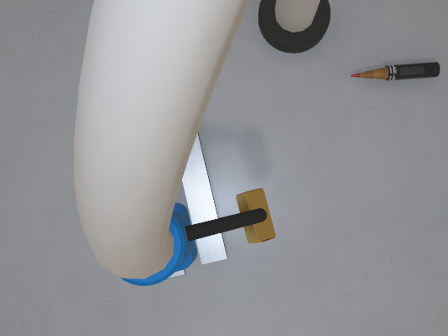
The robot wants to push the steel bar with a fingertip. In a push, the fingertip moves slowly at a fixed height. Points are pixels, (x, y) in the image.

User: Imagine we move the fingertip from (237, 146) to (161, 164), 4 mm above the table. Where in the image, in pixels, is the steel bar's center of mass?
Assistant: (199, 193)

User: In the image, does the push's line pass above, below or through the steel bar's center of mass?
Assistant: Above it

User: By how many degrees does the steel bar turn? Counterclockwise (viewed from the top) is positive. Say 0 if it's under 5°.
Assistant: 37
